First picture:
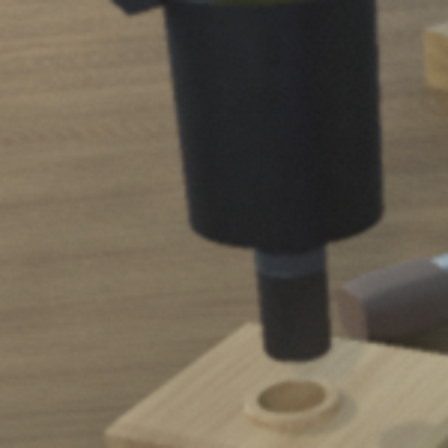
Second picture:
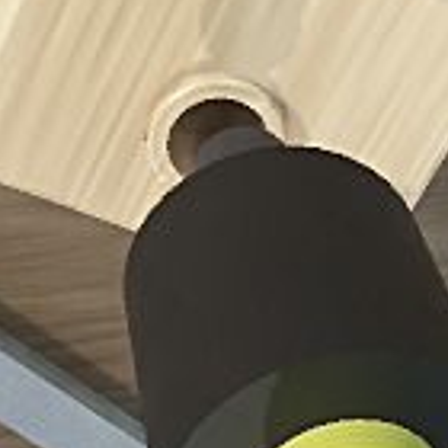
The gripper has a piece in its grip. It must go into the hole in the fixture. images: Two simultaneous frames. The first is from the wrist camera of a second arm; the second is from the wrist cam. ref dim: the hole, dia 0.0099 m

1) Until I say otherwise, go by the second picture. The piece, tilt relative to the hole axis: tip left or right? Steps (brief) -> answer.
Tip at (241, 169)
30 mm back along its center line: (300, 360)
If it were straight, that would be at (283, 365)
The difference has a component of 17.9 px right
At about 13.09 px/mm, that's 17.9 / 13.09 = 1.4 mm
Its tail end leans asin(1.4 / 30) = 3° that way, so its tip points left
Answer: Left

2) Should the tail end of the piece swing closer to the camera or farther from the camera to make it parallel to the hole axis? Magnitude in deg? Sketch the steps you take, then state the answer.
Tip at (241, 169)
30 mm back along its center line: (300, 360)
If it were straight, that would be at (283, 365)
The difference has a component of 1.1 px closer to the camera
At about 10.32 px/mm, that's 1.1 / 10.32 = 0.1 mm
Its tail end leans asin(0.1 / 30) = 0° that way
Answer: 0°
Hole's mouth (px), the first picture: (292, 396)
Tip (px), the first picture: (297, 348)
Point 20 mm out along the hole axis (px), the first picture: (273, 258)
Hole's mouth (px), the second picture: (218, 144)
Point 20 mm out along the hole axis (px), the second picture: (240, 258)
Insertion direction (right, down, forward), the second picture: [-0.18, -0.59, 0.78]
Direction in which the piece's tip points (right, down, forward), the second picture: [-0.22, -0.58, 0.78]
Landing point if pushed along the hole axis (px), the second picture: (234, 135)
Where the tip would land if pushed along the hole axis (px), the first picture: (303, 392)
